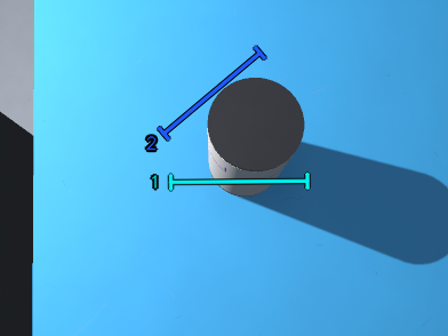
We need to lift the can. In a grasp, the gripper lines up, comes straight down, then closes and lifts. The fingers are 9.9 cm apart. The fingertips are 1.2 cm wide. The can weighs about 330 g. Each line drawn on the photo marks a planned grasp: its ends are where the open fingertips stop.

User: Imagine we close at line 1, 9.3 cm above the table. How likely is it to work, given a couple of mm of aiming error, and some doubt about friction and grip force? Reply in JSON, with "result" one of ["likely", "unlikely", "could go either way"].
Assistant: {"result": "unlikely"}
